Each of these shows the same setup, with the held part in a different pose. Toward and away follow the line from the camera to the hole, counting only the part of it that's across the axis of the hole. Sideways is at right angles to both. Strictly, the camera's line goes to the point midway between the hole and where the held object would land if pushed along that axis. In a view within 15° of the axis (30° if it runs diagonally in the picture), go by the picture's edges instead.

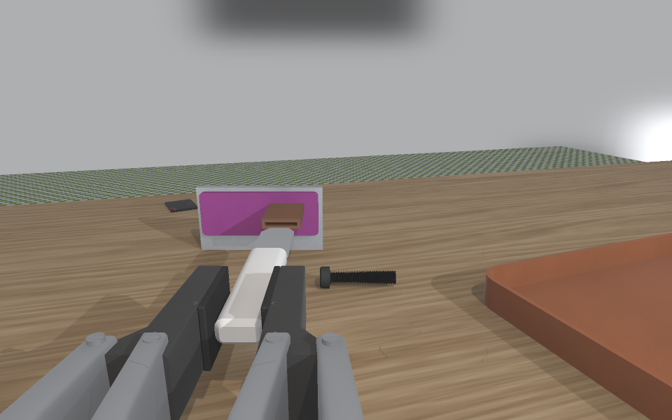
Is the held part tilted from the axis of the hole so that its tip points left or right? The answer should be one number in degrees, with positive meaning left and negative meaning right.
0.0
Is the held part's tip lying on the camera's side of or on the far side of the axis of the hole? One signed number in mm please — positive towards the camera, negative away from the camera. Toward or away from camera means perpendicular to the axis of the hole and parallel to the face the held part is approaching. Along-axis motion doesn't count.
0.0
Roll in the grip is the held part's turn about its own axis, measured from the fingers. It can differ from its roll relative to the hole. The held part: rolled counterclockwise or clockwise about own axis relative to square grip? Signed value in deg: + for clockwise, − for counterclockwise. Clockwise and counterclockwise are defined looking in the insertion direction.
0.0
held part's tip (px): (279, 228)
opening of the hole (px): (281, 224)

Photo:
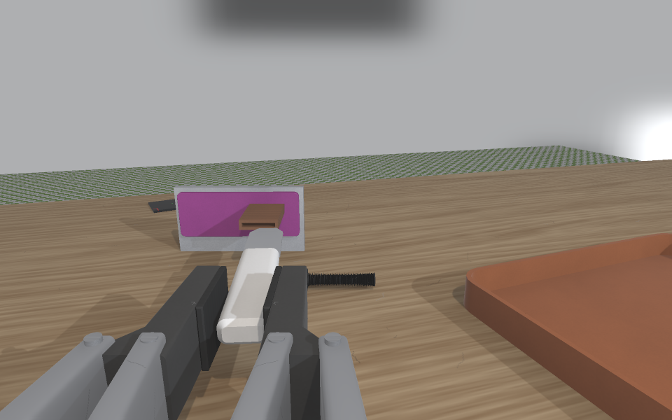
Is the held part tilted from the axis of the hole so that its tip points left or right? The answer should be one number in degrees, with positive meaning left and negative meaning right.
+3.4
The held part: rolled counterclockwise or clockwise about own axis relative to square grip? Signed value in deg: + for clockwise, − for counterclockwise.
0.0
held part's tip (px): (267, 228)
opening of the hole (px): (258, 225)

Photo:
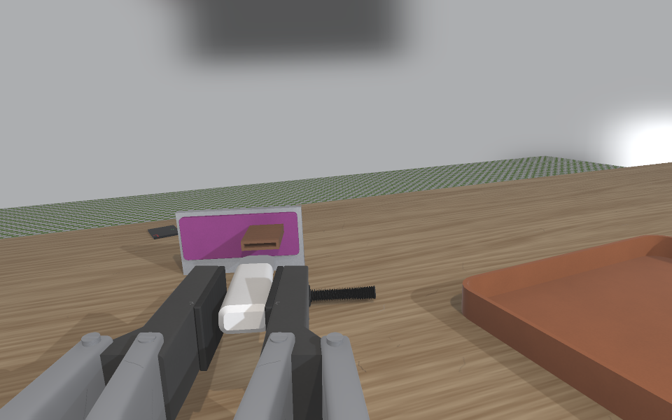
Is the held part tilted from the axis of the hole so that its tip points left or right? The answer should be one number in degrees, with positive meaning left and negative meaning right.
+2.0
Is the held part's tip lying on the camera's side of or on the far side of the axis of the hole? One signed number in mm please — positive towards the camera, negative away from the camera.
-3.2
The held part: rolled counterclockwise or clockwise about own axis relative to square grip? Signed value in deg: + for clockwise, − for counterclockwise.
-0.8
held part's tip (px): (258, 256)
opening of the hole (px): (260, 245)

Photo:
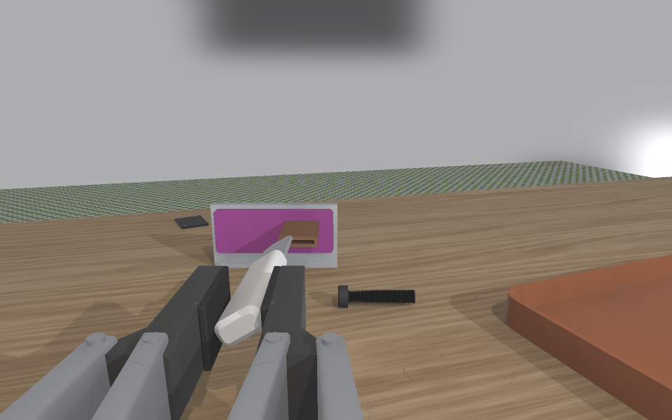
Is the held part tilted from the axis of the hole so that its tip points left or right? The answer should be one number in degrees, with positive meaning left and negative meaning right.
-1.1
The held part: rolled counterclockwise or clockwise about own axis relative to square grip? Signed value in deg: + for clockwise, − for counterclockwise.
-30.6
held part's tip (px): (280, 240)
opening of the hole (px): (297, 242)

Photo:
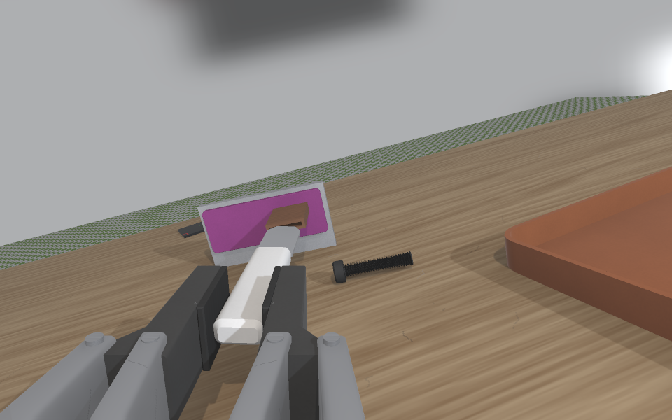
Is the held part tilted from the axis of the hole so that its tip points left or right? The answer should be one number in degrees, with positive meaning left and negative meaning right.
-2.0
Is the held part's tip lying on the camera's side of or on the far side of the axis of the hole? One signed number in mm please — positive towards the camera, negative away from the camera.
+0.1
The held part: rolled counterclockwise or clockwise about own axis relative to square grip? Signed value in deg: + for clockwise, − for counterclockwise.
0.0
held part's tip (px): (286, 226)
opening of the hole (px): (285, 226)

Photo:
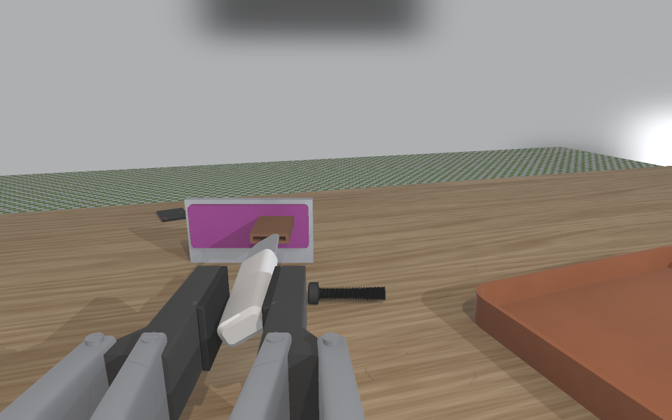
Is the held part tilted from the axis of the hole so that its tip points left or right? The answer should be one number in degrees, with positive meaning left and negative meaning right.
+2.8
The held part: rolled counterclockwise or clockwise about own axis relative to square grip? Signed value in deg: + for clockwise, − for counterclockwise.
-29.5
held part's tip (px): (265, 239)
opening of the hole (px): (269, 238)

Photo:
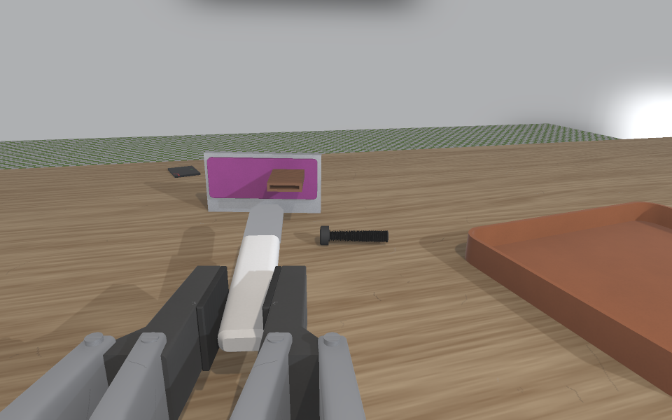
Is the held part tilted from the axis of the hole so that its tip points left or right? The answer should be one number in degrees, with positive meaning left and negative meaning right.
+4.3
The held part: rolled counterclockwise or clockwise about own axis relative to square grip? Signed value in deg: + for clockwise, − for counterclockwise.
+0.3
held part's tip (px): (268, 205)
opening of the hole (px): (284, 187)

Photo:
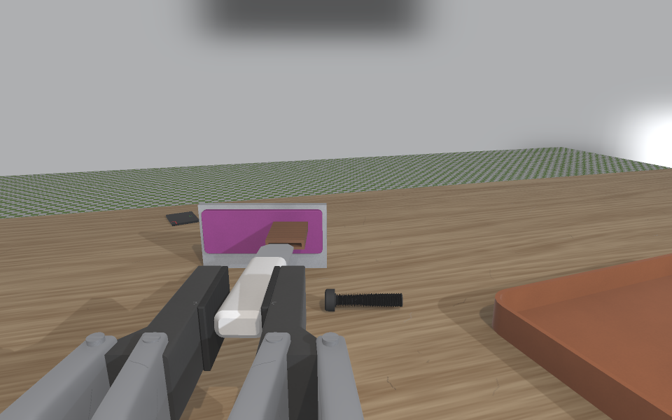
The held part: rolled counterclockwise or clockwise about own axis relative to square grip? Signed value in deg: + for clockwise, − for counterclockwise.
+0.4
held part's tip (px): (279, 244)
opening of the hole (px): (284, 244)
